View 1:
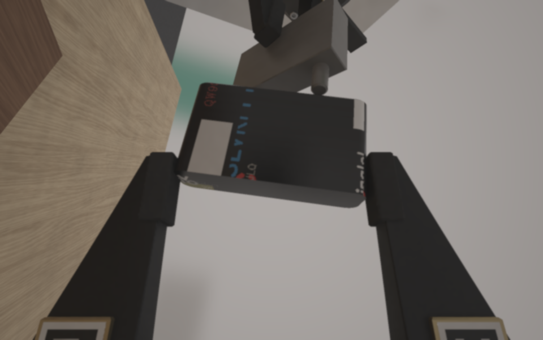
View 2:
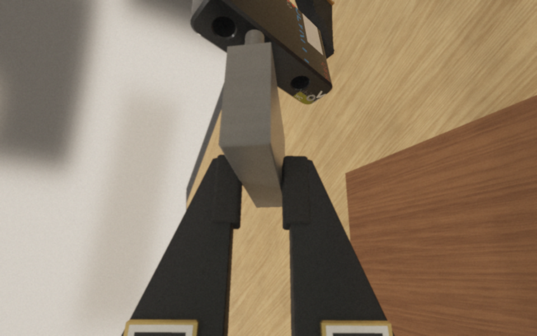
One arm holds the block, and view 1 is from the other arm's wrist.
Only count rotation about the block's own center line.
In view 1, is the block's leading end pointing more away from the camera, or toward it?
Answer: Toward
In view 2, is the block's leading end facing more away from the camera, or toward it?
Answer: Away
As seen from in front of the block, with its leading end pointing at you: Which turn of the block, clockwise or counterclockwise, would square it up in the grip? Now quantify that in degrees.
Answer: 9° counterclockwise
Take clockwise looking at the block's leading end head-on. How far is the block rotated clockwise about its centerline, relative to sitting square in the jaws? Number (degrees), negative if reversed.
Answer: 9
